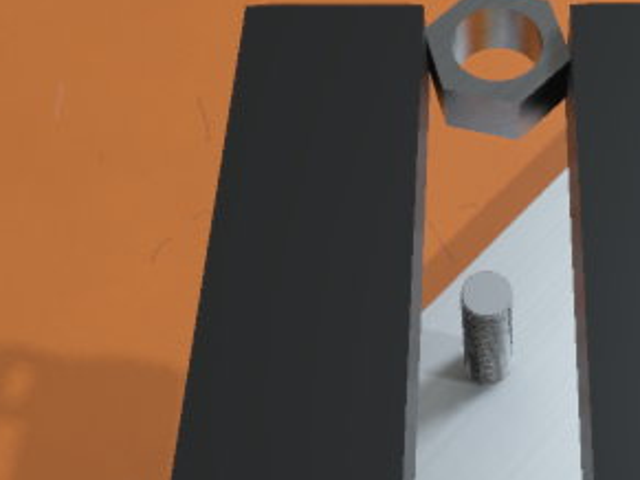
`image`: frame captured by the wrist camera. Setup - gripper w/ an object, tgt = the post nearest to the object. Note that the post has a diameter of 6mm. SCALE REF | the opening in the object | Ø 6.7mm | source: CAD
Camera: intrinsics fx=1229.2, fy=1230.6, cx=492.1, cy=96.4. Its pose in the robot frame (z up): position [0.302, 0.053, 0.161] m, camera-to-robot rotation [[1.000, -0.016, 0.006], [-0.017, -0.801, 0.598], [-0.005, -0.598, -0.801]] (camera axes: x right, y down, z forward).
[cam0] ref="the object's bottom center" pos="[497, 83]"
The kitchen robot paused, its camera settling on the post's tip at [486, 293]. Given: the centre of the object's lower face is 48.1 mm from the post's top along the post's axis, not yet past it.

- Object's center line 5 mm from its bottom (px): [497, 43]
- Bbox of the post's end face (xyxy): [460, 270, 512, 316]
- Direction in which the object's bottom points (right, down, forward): [0.01, 0.56, 0.83]
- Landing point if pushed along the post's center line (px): [498, 355]

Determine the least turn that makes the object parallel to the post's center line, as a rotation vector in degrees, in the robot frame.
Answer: [-2, 0, 0]

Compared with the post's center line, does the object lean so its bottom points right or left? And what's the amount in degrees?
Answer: 0°

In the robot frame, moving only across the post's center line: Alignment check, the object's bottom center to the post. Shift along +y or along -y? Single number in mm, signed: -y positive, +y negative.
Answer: -7.5

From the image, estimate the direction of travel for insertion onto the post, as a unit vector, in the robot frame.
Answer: [0.00, 0.00, -1.00]

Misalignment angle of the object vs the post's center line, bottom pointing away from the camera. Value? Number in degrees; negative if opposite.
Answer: 2

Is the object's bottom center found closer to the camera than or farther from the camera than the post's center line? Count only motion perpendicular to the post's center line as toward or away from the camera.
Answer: Closer

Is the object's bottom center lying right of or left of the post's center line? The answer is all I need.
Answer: Right

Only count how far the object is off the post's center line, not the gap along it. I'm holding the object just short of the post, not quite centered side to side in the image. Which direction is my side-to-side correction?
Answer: Leftward.
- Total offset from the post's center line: 7.6 mm
